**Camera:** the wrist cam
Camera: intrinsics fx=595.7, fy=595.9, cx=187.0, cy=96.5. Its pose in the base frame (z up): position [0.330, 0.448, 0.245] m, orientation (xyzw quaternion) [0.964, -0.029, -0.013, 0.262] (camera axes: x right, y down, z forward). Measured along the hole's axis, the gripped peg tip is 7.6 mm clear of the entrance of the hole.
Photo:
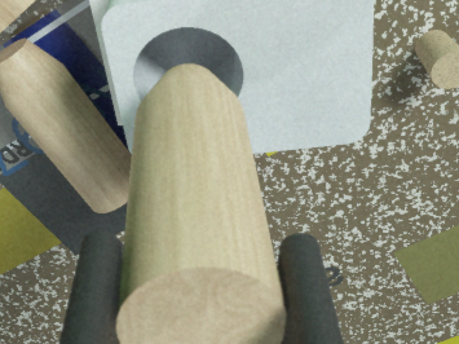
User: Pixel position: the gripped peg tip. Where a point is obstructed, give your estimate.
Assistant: (188, 91)
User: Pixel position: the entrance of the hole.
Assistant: (188, 78)
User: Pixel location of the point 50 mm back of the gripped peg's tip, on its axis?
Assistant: (194, 198)
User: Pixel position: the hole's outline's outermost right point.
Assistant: (243, 78)
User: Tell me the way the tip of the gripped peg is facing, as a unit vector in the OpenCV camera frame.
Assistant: [-0.03, -0.51, 0.86]
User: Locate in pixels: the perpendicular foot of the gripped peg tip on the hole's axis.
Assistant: (188, 89)
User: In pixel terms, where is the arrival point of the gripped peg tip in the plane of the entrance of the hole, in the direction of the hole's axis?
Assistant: (188, 79)
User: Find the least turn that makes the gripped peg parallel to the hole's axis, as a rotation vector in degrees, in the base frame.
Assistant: [0, -2, 0]
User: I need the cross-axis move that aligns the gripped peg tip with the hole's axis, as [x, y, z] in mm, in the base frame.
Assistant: [0.0, 0.6, 0.0]
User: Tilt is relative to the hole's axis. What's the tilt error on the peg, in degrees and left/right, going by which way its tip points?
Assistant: 2° left
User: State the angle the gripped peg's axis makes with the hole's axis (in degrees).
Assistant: 2°
